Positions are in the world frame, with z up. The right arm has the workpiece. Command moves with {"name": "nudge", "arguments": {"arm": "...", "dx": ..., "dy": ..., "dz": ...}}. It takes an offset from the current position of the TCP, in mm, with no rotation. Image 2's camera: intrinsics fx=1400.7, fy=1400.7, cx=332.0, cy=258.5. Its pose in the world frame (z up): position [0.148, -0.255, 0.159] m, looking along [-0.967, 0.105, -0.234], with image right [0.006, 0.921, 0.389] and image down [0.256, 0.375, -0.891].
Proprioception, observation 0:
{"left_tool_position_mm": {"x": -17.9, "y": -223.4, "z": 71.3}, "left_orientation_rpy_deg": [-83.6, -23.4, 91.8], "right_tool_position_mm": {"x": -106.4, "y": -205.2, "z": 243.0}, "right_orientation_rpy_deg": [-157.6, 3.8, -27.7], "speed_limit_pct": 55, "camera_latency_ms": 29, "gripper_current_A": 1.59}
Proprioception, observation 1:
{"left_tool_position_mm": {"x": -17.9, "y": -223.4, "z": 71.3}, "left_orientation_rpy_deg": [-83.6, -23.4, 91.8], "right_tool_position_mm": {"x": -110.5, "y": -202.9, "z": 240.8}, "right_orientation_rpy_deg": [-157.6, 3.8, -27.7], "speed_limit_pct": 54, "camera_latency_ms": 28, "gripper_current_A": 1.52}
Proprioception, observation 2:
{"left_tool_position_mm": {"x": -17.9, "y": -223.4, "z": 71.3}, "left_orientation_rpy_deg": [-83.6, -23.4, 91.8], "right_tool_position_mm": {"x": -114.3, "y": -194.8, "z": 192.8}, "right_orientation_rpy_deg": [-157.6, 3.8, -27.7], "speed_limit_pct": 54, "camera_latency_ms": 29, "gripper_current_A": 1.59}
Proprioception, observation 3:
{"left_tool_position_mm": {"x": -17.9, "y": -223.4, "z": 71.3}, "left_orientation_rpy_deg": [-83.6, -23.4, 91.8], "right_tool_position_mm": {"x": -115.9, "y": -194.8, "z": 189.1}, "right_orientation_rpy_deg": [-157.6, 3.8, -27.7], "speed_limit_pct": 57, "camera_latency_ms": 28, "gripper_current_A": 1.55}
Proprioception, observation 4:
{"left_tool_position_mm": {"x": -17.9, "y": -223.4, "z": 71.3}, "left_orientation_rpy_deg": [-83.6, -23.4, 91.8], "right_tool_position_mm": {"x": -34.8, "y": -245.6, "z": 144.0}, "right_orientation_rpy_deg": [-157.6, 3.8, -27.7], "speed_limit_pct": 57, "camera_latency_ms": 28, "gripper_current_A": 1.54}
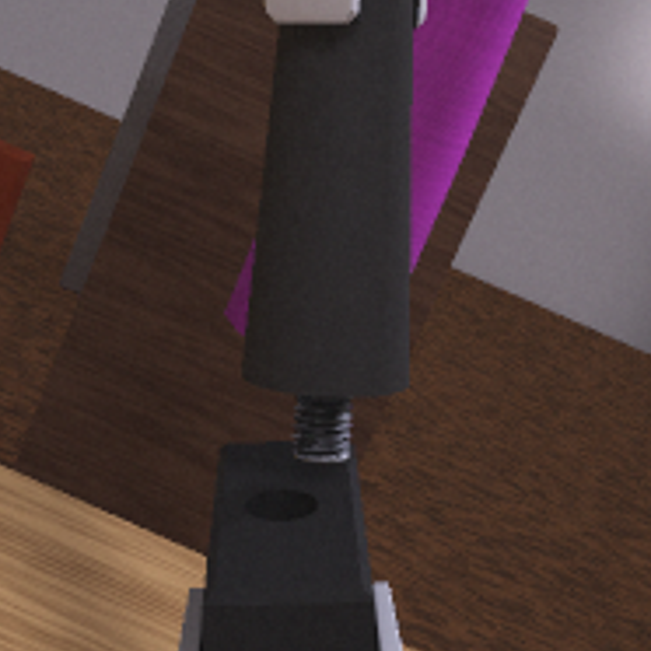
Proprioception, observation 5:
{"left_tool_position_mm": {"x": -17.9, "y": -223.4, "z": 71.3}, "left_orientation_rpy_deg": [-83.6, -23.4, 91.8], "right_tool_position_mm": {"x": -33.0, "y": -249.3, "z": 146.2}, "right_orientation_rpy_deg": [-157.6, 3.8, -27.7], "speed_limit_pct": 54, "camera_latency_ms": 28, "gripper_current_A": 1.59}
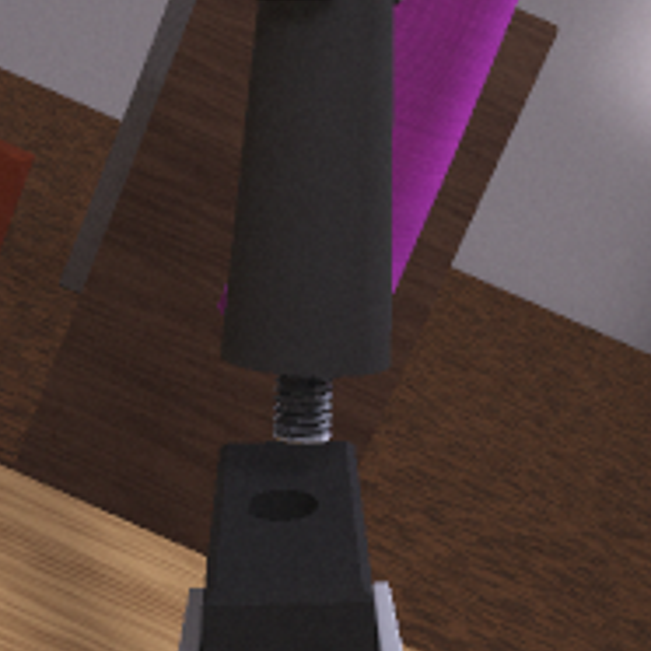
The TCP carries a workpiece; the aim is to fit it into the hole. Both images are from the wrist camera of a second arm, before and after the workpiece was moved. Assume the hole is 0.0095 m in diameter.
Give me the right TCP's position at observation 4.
{"x": -34.8, "y": -245.6, "z": 144.0}
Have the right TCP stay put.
{"name": "nudge", "arguments": {"arm": "right", "dx": 0.0, "dy": 0.0, "dz": 0.0}}
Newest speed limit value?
54%
